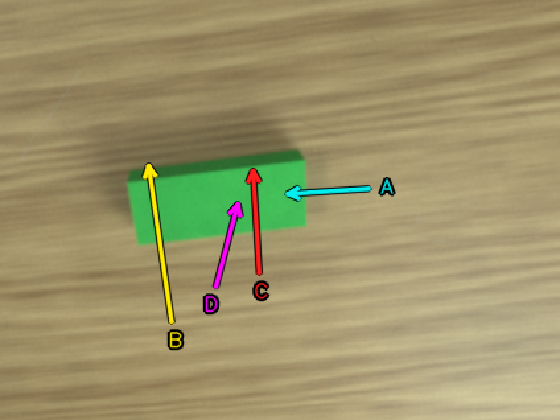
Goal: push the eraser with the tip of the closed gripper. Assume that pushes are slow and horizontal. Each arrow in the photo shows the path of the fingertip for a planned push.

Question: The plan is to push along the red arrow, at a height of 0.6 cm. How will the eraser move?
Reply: It slides, and turns counterclockwise by about 40° (seen from above).
